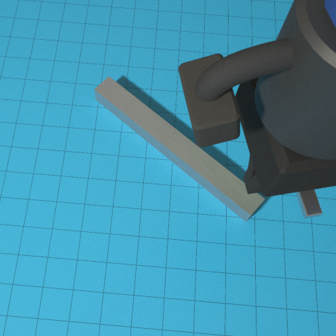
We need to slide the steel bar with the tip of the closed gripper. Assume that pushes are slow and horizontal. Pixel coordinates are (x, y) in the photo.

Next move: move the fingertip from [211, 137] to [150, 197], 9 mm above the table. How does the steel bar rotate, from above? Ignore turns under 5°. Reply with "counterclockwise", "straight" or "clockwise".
clockwise
